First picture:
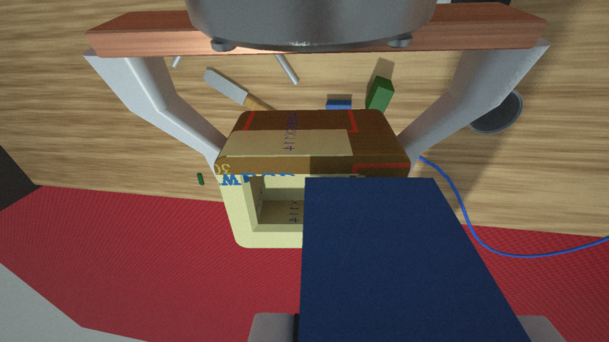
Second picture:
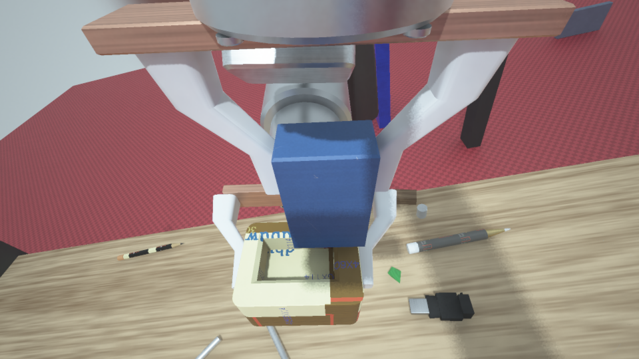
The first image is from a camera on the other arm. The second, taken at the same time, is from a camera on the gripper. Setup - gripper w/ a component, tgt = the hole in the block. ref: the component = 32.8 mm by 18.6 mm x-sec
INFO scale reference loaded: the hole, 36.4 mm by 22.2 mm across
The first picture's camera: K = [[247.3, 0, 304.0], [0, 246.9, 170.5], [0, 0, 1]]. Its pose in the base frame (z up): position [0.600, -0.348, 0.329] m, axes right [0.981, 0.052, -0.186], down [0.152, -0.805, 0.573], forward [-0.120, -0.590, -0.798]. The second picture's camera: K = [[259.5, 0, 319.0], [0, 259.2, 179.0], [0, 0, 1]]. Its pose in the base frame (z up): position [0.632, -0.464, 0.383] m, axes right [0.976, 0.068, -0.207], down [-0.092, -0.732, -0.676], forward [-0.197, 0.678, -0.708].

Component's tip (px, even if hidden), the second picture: (328, 230)
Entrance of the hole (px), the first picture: (307, 206)
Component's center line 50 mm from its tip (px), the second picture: (325, 156)
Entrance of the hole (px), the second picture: (296, 255)
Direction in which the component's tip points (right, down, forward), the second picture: [0.05, 0.66, 0.75]
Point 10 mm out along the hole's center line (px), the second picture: (294, 245)
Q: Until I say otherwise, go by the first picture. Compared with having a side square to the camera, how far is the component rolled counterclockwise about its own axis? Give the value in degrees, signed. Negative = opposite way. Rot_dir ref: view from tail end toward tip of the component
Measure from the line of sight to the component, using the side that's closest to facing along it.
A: -16
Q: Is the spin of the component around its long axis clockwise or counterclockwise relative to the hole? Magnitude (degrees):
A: 0°
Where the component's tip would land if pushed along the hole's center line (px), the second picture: (329, 238)
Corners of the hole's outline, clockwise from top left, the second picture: (262, 236), (332, 234), (334, 277), (255, 279)
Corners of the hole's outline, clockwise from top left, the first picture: (247, 180), (366, 179), (358, 228), (257, 228)
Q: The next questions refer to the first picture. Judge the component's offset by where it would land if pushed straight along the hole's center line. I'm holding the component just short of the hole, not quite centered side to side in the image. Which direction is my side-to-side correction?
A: Leftward.
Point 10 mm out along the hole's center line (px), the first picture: (306, 229)
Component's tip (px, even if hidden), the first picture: (363, 200)
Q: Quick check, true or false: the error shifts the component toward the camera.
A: True
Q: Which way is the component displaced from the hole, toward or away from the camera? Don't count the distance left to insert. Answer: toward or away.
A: toward
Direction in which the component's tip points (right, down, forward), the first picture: [0.03, -0.61, 0.79]
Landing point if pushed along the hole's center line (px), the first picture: (359, 184)
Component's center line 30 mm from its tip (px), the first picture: (388, 313)
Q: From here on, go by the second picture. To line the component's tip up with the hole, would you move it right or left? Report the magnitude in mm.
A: Left, 17.1 mm
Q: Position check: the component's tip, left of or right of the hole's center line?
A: Right
